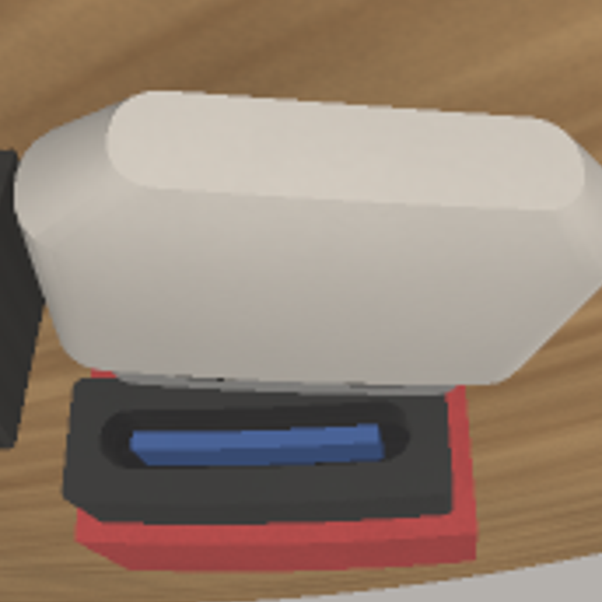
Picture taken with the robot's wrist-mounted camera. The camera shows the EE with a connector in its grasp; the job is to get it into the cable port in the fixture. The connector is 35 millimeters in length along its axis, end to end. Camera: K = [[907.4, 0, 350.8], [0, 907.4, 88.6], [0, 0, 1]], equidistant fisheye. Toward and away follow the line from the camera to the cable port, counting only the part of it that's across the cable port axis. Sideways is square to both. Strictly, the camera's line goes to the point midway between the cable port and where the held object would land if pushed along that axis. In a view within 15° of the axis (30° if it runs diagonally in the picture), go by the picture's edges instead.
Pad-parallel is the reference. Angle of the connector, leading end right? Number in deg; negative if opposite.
-10
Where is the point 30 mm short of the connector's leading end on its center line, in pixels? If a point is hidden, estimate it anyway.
[339, 198]
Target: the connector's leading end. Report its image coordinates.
[287, 359]
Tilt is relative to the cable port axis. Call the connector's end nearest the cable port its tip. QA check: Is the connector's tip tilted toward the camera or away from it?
The tip is tilted 11° away from the camera.
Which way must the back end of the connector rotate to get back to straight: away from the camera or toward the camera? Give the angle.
Away from the camera, 11°
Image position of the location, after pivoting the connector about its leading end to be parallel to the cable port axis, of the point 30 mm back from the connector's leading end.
[205, 169]
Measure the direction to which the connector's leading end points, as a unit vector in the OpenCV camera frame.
[-0.17, 0.58, 0.80]
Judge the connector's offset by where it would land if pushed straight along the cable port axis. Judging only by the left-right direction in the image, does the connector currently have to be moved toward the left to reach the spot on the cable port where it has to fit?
Yes
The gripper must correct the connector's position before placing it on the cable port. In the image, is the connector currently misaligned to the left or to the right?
To the right
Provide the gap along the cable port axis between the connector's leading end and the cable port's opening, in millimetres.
13.8 mm
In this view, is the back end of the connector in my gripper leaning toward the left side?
No
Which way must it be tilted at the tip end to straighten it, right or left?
right
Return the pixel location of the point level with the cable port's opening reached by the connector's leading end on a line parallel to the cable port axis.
[310, 410]
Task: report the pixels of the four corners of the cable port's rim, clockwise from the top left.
[104, 410], [407, 398], [410, 459], [98, 467]
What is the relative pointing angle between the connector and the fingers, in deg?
78°
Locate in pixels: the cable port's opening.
[250, 437]
